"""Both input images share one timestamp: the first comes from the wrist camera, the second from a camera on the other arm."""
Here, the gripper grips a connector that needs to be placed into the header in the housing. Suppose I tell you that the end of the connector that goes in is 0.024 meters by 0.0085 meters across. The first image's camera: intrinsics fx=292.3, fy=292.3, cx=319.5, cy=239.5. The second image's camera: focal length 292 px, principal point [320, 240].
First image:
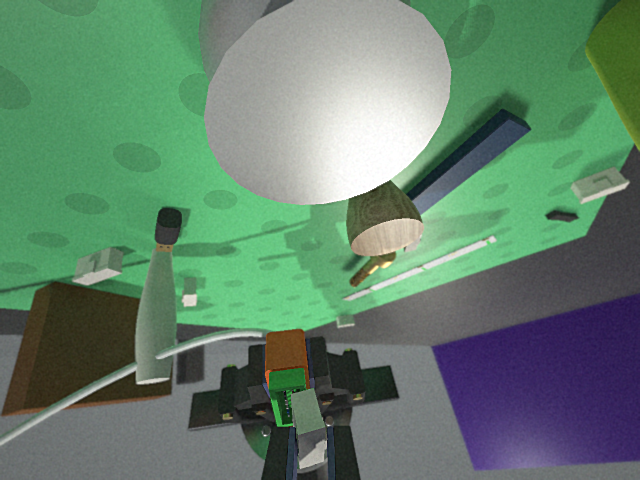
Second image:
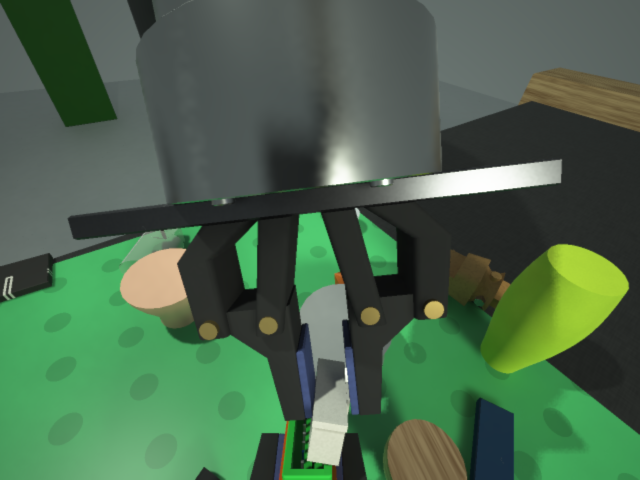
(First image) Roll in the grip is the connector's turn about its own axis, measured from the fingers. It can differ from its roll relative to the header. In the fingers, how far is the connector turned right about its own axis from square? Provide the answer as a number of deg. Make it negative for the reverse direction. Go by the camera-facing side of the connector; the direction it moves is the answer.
1

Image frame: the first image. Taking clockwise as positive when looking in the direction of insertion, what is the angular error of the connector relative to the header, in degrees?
3°

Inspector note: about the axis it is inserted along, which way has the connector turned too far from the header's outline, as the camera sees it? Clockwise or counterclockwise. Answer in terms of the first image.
clockwise

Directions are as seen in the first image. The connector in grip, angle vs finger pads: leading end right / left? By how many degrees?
15° left

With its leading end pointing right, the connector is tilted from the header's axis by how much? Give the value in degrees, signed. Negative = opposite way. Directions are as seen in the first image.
-8
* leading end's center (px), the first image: [302, 408]
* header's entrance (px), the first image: [290, 407]
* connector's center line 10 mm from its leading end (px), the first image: [309, 436]
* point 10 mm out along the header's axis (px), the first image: [291, 436]
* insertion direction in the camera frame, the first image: [-0.13, -0.54, 0.83]
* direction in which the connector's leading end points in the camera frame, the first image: [-0.27, -0.52, 0.81]
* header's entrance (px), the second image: [308, 429]
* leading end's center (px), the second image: [324, 426]
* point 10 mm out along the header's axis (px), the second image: [308, 401]
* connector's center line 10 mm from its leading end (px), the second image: [328, 399]
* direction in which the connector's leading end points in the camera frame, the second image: [-0.14, 0.96, 0.24]
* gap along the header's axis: 0.9 mm
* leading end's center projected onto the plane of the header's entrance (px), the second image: [324, 428]
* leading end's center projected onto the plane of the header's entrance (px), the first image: [302, 405]
